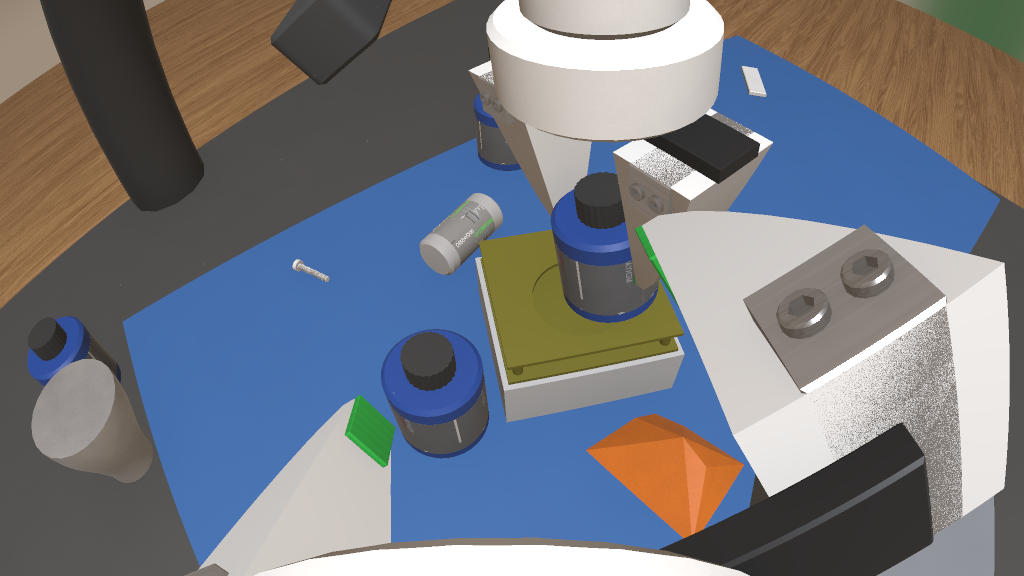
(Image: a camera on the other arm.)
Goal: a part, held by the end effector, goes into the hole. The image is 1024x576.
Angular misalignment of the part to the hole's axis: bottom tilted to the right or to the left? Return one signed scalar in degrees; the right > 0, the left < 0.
+9
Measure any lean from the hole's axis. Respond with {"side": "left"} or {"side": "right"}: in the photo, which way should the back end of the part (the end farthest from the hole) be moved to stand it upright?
{"side": "right"}
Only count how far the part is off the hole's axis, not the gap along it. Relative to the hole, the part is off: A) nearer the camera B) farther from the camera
B
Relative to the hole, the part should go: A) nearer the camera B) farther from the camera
A
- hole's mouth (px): (581,295)
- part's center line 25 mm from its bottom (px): (607,251)
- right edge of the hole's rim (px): (629,301)
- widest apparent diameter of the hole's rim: 98 px
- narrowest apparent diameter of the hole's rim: 76 px
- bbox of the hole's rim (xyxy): [532, 259, 629, 335]
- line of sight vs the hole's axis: 39 degrees
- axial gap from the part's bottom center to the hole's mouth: 3.5 mm
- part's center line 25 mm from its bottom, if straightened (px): (616,252)
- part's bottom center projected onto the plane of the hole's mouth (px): (610,292)
